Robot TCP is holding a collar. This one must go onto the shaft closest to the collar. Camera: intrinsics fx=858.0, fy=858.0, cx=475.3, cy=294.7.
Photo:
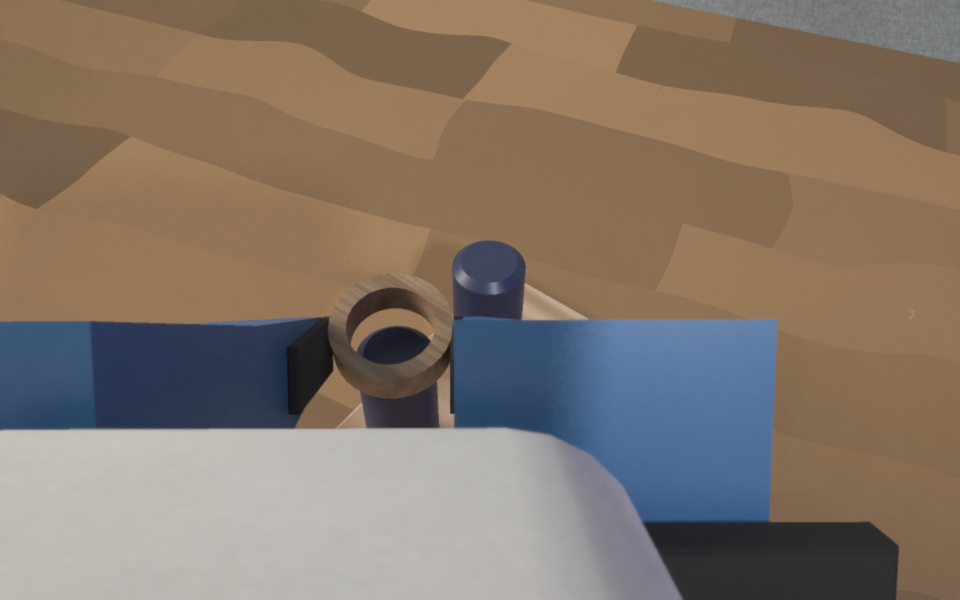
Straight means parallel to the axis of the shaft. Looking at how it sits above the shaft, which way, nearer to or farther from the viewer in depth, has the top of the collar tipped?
Toward the viewer
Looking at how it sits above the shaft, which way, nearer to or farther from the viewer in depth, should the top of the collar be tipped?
Away from the viewer
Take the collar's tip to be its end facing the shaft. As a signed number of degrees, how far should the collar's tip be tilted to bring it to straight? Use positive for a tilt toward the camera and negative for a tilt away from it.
+7°
